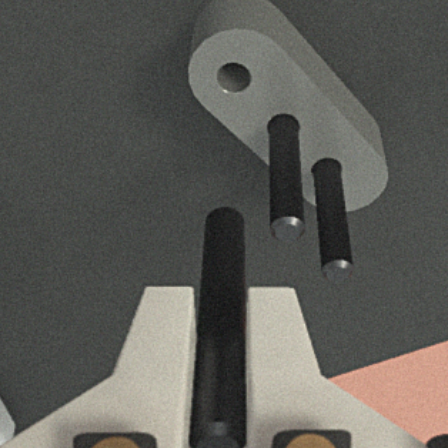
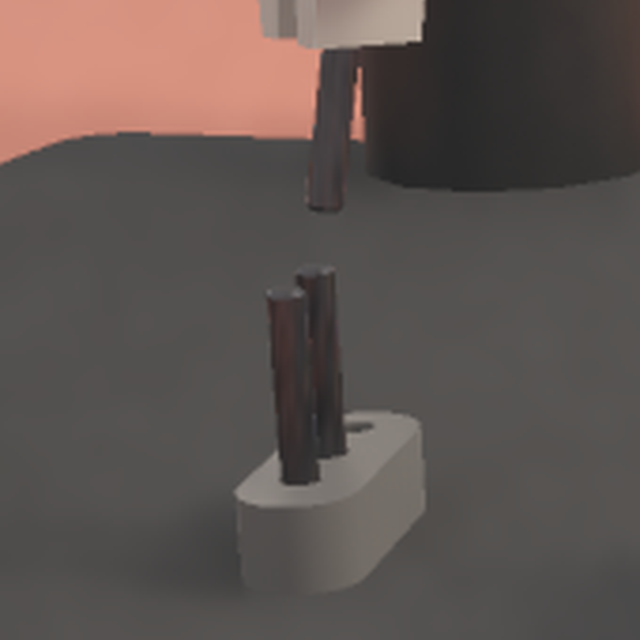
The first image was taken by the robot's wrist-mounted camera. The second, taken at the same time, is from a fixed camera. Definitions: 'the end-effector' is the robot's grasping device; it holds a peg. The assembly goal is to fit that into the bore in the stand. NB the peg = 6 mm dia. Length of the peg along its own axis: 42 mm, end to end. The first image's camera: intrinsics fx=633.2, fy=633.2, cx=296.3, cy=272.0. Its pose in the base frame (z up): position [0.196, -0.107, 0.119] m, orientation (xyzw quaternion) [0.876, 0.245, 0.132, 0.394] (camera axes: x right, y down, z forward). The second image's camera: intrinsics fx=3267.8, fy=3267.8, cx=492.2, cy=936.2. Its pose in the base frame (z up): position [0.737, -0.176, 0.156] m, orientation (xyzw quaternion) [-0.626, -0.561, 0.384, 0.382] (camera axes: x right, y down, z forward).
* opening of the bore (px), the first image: [233, 78]
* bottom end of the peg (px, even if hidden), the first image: [225, 220]
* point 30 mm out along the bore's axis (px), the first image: [228, 185]
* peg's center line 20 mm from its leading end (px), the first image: [222, 306]
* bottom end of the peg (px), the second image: [323, 211]
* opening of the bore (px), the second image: [354, 427]
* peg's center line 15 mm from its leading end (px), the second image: [334, 113]
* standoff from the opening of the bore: 35 mm
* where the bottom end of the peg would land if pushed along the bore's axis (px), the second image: [339, 429]
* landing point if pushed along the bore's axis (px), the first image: [231, 90]

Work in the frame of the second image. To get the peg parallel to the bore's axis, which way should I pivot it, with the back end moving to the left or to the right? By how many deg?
left, 10°

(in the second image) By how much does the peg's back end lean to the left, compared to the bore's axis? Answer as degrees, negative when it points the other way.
-10

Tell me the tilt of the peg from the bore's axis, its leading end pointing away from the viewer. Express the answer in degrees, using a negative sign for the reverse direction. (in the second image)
-5

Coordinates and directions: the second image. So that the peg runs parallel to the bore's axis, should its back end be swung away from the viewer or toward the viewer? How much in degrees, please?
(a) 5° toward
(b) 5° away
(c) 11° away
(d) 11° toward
a

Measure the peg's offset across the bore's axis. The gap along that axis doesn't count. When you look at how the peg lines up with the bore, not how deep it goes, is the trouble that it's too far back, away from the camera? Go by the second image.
No

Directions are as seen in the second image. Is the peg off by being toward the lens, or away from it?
Toward the lens, 1 mm.

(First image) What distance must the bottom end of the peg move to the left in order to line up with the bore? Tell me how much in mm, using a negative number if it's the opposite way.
0
